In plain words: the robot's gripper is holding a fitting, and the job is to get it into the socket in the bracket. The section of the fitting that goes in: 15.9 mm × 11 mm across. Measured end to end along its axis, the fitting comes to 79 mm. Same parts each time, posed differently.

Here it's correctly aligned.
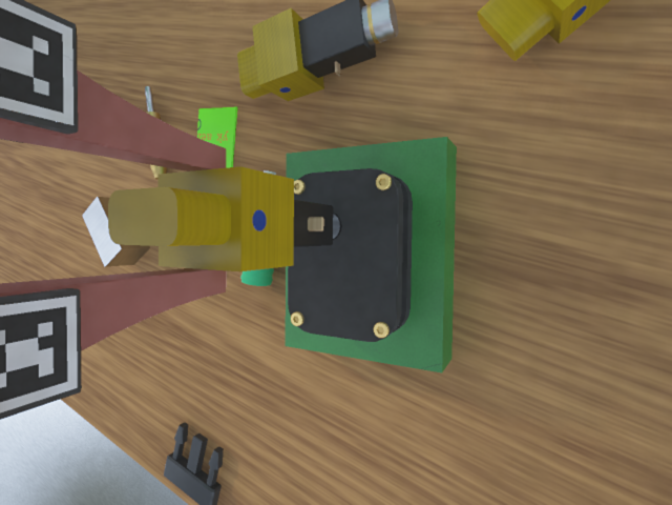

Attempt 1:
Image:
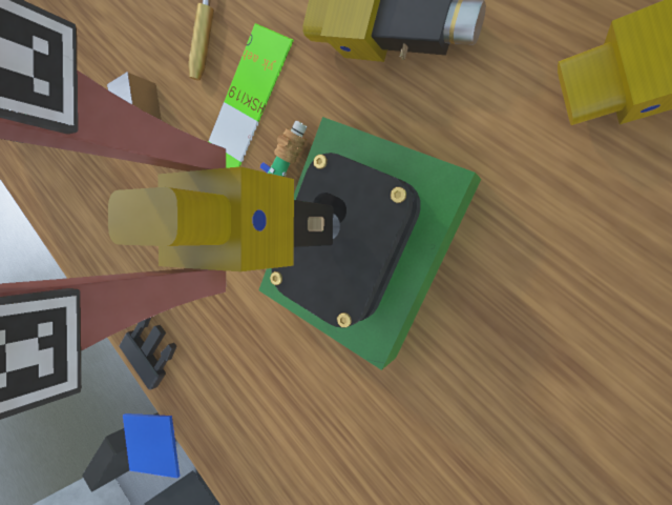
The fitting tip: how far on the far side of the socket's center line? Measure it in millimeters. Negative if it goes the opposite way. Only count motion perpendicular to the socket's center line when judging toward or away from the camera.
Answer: -1.3
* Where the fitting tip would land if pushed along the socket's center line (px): (330, 226)

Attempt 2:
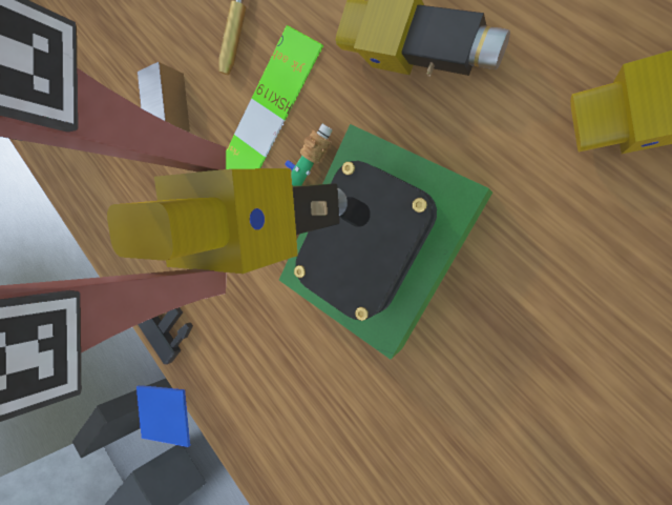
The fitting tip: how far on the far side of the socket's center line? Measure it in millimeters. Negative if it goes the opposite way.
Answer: -0.8
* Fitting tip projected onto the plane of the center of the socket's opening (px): (356, 206)

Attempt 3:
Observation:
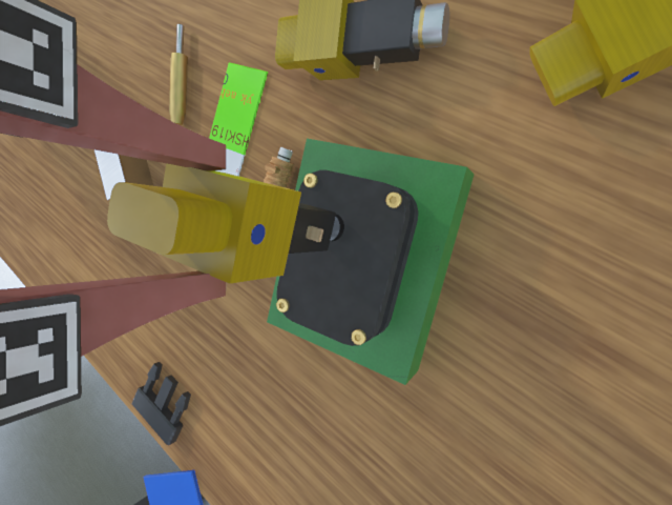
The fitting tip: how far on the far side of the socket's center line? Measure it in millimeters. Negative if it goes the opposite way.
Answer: -0.1
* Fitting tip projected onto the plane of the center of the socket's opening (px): (326, 225)

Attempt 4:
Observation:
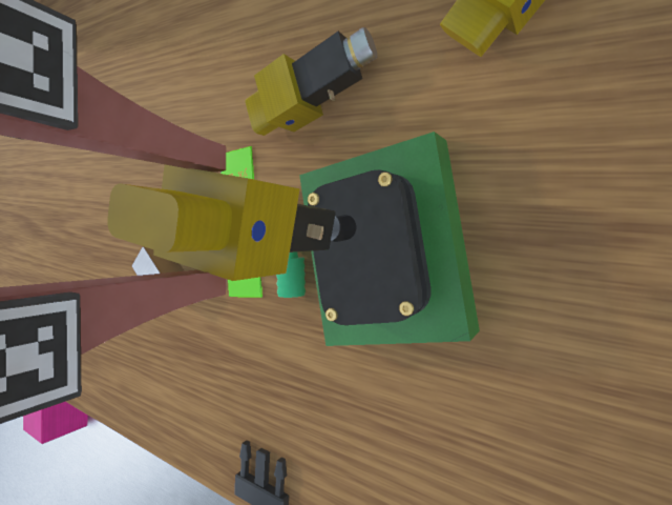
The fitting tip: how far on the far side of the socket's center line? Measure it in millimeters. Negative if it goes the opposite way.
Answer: -4.7
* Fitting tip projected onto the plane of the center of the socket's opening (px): (349, 226)

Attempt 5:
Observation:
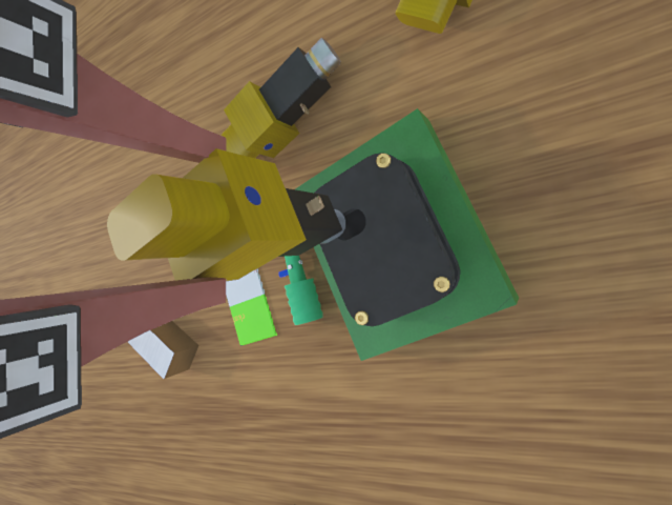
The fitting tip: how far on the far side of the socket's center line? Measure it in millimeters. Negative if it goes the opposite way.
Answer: 0.9
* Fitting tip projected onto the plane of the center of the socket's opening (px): (346, 227)

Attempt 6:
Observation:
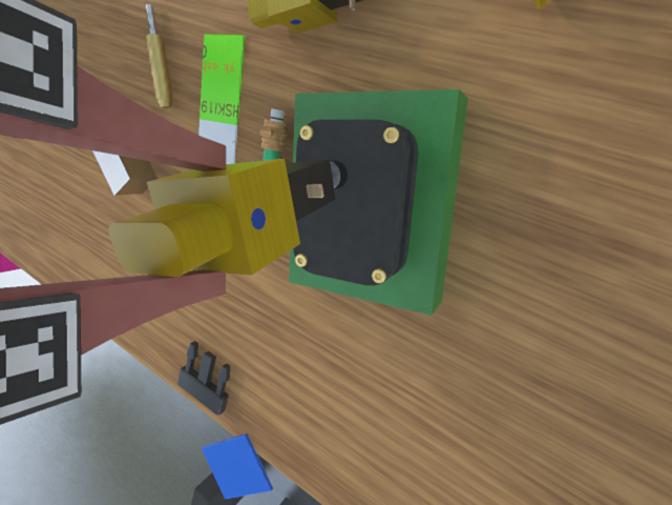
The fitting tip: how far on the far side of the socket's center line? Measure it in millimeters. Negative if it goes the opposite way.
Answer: -2.2
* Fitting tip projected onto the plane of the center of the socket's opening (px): (334, 174)

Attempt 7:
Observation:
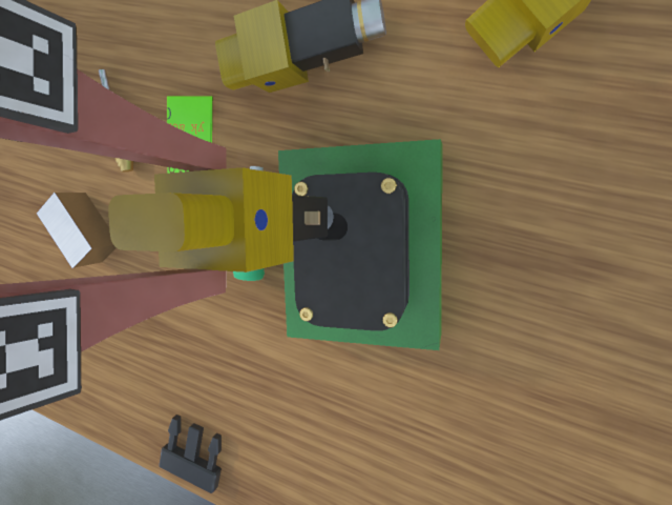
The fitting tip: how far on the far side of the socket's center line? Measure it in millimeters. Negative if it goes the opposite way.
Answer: 1.9
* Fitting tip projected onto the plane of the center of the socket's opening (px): (322, 215)
